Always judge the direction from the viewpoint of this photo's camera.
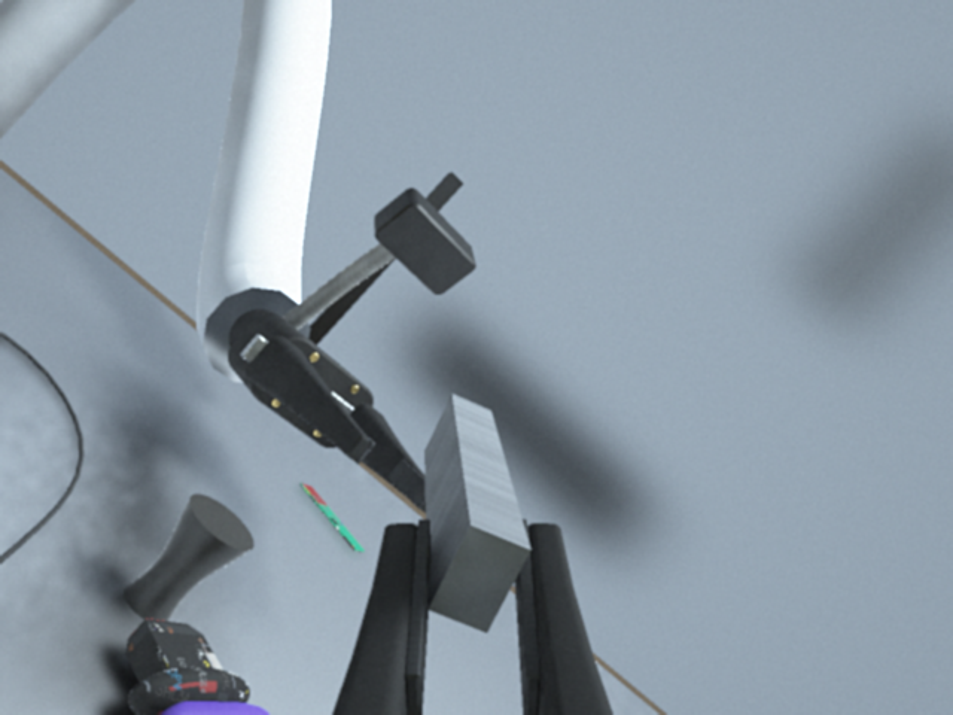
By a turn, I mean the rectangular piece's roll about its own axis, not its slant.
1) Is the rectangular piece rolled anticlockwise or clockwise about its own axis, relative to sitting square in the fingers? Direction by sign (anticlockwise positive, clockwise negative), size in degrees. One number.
-25.5
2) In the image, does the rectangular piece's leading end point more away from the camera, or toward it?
away
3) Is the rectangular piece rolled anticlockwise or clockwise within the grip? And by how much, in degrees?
clockwise, 25.5°
